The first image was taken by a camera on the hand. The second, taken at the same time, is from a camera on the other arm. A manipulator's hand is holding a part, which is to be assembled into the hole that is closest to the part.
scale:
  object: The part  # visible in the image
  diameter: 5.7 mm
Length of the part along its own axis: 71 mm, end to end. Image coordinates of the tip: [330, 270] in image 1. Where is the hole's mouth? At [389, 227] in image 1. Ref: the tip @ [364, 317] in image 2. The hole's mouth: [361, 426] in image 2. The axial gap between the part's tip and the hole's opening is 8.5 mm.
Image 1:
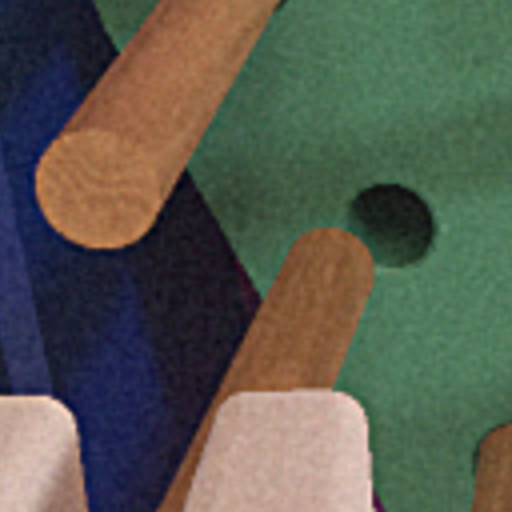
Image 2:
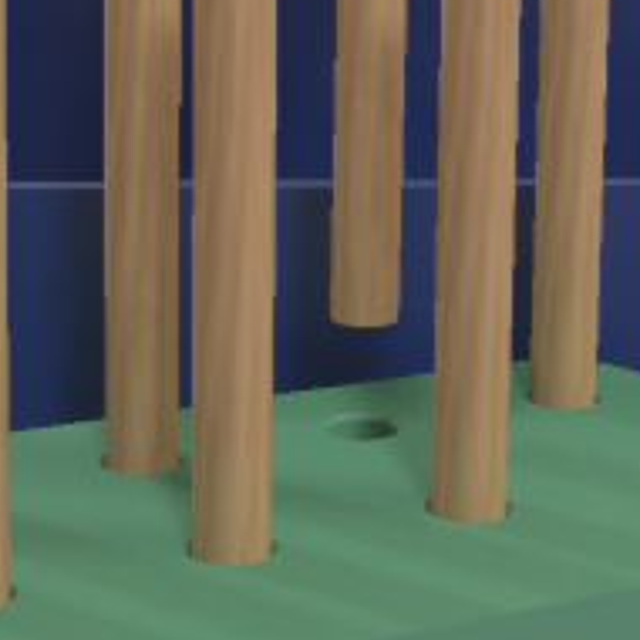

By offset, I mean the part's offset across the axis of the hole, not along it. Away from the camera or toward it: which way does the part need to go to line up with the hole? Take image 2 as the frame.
toward

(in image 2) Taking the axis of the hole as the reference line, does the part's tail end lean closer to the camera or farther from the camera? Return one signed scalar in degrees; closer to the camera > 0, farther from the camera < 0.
-1.8

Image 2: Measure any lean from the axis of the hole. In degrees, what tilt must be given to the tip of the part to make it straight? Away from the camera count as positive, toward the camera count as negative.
+1.8°

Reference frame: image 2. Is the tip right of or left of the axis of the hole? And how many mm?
0.0 mm

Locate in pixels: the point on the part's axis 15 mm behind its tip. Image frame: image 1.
[292, 354]

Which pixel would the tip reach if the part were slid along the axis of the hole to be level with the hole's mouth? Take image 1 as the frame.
[345, 227]

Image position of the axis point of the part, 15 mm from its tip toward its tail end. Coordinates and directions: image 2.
[368, 143]

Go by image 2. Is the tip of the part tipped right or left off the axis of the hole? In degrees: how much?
0.4 degrees left

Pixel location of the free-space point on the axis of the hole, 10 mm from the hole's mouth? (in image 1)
[374, 278]

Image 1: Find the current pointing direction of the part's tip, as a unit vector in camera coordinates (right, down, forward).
[0.02, -0.45, 0.89]

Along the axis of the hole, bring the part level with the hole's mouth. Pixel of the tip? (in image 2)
[362, 414]
